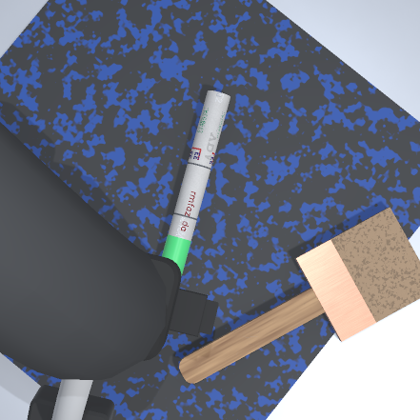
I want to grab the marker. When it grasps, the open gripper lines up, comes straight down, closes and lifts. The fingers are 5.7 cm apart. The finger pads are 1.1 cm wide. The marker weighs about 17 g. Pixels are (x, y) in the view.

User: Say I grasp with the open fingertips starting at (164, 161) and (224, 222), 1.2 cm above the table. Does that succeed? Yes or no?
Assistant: No
